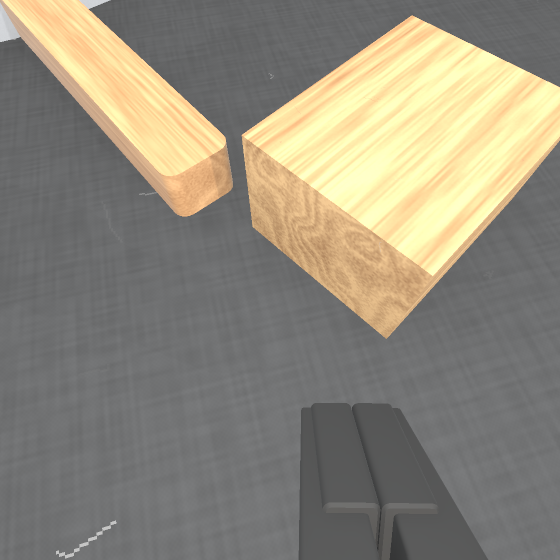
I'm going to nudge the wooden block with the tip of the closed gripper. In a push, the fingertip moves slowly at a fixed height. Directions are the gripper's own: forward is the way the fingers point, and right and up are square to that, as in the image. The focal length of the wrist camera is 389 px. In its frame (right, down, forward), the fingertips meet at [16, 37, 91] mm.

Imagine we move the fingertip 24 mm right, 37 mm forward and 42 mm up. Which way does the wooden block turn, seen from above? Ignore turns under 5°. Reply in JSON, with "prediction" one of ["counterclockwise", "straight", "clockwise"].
{"prediction": "counterclockwise"}

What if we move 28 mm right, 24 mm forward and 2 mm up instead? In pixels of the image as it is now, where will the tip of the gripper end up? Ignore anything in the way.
[434, 382]

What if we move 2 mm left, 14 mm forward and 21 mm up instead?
[335, 333]
